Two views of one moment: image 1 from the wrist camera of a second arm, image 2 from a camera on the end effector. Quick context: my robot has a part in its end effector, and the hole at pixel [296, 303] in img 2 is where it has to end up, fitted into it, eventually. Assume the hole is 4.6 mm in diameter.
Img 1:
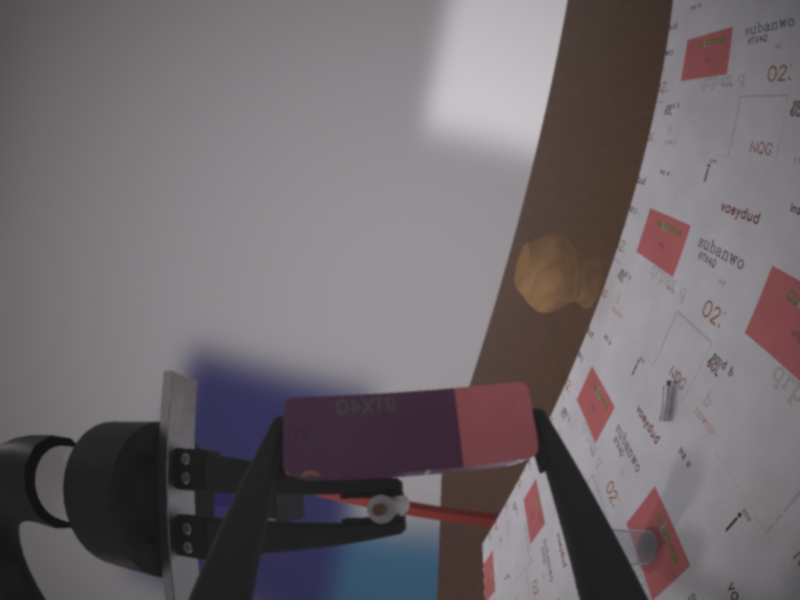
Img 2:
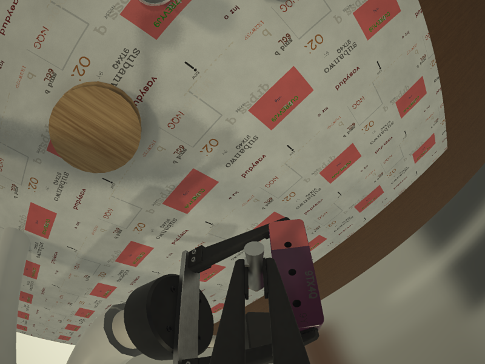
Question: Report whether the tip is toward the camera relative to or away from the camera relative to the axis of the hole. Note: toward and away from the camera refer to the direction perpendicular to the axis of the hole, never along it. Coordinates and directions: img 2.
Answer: Away

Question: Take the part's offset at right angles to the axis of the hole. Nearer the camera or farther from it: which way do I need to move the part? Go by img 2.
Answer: Nearer the camera.

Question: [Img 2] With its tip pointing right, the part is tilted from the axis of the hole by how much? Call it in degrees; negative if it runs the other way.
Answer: -3.1

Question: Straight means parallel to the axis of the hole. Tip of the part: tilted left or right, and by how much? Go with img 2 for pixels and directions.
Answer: Left by 3.1°

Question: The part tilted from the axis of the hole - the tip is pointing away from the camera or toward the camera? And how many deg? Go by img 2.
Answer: Toward, 10.9°

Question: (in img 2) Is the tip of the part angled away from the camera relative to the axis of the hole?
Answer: No
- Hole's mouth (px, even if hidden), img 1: [339, 447]
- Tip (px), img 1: [377, 510]
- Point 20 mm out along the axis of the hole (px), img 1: [346, 455]
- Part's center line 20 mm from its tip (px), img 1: [390, 506]
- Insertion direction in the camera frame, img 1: [0.02, -0.48, -0.88]
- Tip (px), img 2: [256, 288]
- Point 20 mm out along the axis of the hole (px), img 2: [298, 288]
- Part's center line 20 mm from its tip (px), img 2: [255, 265]
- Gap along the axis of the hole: 0 mm
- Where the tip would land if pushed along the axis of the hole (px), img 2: [256, 289]
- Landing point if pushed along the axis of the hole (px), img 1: [377, 510]

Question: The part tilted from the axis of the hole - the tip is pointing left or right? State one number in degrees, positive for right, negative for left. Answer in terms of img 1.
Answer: -10.5
